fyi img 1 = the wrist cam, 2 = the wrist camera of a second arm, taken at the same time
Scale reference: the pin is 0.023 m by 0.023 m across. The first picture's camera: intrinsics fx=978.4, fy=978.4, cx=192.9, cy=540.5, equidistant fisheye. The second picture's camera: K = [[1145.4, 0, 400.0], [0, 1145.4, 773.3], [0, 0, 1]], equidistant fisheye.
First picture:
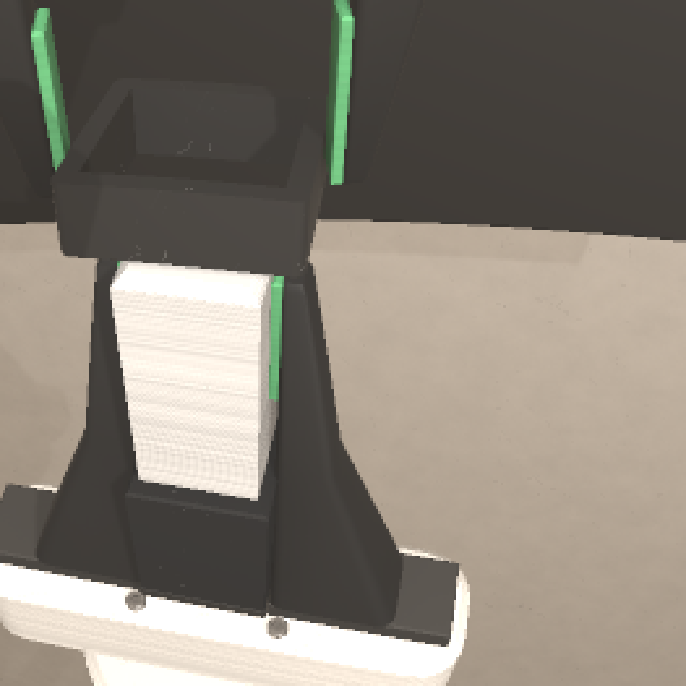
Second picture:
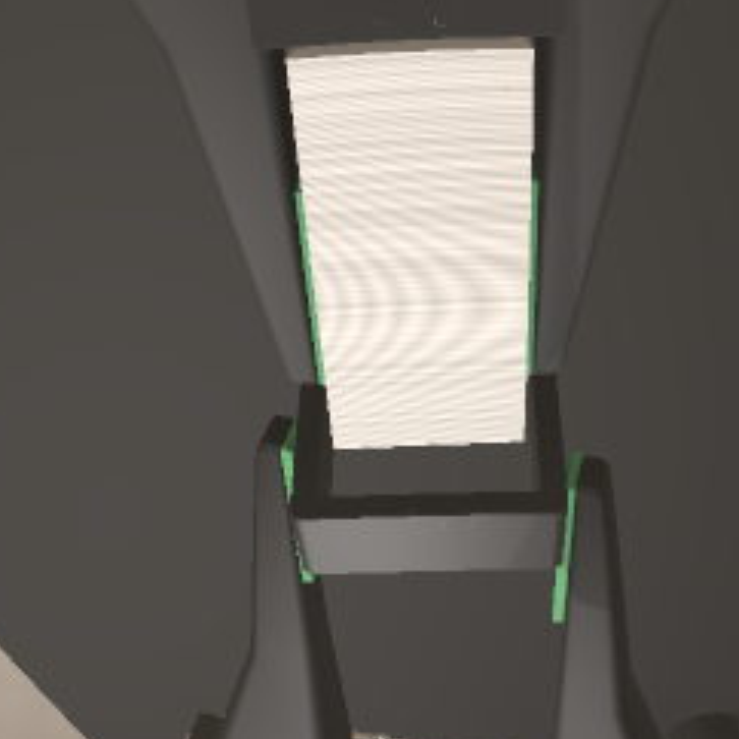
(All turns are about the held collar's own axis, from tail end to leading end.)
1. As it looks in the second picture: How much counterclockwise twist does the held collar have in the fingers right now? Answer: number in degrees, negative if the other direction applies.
13
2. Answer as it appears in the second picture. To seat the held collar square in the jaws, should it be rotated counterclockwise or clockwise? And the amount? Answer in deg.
clockwise, 13°
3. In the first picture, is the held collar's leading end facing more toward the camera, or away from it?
away
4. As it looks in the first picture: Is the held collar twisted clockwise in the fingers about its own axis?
yes
